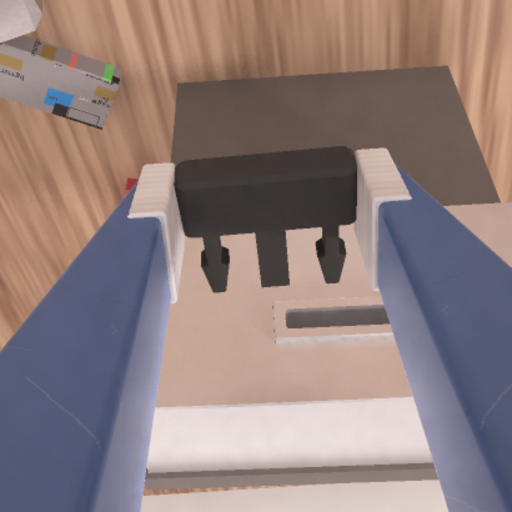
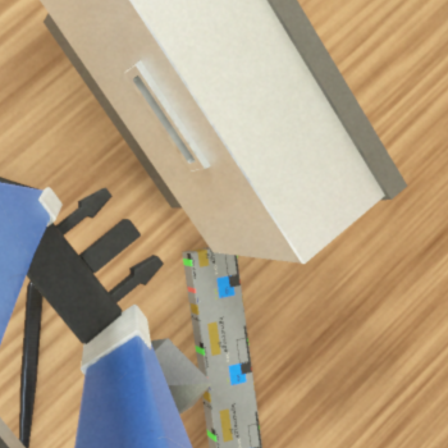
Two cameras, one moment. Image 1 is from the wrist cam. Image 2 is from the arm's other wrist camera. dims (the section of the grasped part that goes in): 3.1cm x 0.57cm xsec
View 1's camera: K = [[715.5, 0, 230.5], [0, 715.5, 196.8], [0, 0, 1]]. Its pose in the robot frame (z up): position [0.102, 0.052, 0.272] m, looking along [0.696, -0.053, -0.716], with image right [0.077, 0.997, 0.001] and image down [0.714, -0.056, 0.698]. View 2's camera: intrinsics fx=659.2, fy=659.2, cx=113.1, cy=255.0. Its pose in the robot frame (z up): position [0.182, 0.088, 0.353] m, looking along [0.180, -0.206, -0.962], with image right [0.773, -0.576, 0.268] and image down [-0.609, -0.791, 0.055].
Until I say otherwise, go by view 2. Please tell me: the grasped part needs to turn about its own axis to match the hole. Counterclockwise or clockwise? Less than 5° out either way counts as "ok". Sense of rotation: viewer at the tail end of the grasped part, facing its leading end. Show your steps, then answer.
Across its leading end, its midline runs from [103, 187] to [161, 263]
Matched to the hole, that would run from [104, 187] to [161, 263]
So it's rolled about 1° counterclockwise
Final answer: ok
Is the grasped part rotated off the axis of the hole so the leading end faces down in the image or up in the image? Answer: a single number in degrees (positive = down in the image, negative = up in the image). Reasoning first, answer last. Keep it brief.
Leading end at [133, 226]
30 mm back along its center line: [52, 292]
If it were straight, that would be at [51, 290]
The difference has a component of 2.5 px down in the image
At about 3.54 px/mm, that's 2.5 / 3.54 = 0.7 mm
Its tail end leans asin(0.7 / 30) = 1° that way, so its leading end points up in the image
Final answer: -1
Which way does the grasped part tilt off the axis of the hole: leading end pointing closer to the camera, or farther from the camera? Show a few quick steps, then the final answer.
If it were straight, the grasped part would be seen about 77° from end-on
It's seen about 80° from end-on
Its tail end leans 80 - 77 = 3° farther from the camera, so its leading end points closer to the camera
Final answer: Closer
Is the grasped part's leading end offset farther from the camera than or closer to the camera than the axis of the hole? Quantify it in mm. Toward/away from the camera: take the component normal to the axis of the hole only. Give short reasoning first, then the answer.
View 2: leading end at [133, 226], hole at [164, 120]
View 1: leading end at [275, 278], hole at [346, 316]
Let g be the gap along the axis, d the offset away from view 2's camera, and s the offset downward in view 2
s ≈ 19.2 mm
In view 2 it looks 24.7 mm out along the axis: 0.93 g + 0.36 d - 0.02 s = 24.7
In view 1 it looks 6.9 mm out along the axis: 0.59 g + 0.77 d - 0.24 s = 6.9
Solving: g = 30.1 mm, d = -8.1 mm
Final answer: Closer, 8.1 mm
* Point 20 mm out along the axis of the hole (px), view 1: [349, 266]
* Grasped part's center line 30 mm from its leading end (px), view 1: [264, 174]
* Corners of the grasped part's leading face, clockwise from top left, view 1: [212, 273], [336, 263], [339, 282], [212, 293]
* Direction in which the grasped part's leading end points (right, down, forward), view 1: [0.11, 0.74, 0.66]
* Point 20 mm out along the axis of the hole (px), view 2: [113, 158]
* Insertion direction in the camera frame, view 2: [0.77, -0.61, 0.18]
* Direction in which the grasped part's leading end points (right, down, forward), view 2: [0.77, -0.63, 0.13]
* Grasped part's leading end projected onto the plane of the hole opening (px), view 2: [210, 165]
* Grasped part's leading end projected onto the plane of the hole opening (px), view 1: [279, 353]
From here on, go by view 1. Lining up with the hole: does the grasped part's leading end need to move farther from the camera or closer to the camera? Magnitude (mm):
Farther, 12.1 mm
